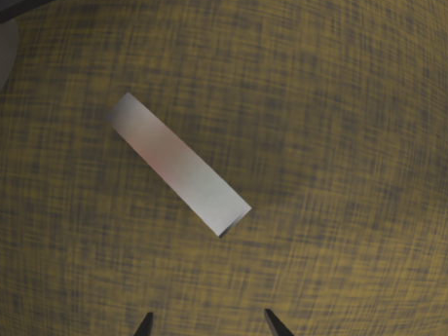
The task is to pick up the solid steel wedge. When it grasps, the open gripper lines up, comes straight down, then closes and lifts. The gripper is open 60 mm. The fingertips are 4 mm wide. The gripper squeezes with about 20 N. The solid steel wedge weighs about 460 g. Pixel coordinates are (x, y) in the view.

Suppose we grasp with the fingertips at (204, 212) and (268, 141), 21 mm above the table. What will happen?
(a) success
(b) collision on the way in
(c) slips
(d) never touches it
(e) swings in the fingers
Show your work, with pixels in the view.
Way in: a finger hits the solid steel wedge at (205, 221).
Answer: b
